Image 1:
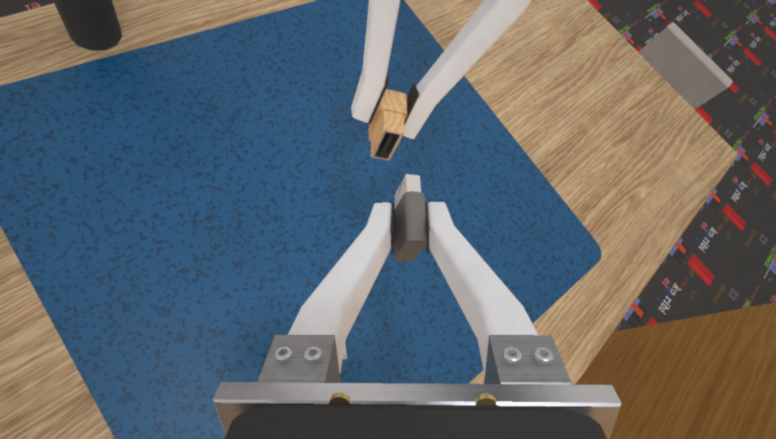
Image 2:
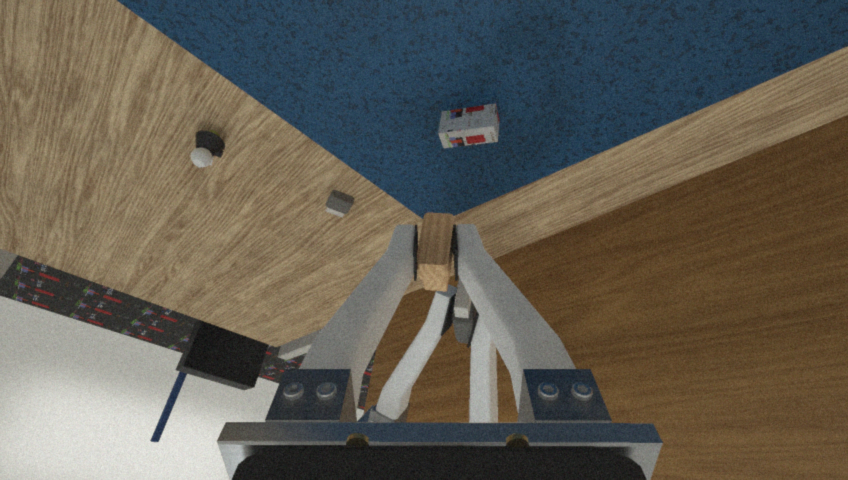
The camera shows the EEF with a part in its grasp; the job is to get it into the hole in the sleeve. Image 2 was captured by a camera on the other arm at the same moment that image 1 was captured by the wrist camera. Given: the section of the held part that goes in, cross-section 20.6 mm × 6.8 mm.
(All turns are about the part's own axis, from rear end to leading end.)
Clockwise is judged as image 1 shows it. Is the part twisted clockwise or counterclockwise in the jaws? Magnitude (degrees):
17 degrees clockwise

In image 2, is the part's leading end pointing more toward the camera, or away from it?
Toward

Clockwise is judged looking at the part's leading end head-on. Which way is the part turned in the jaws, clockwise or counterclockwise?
Counterclockwise
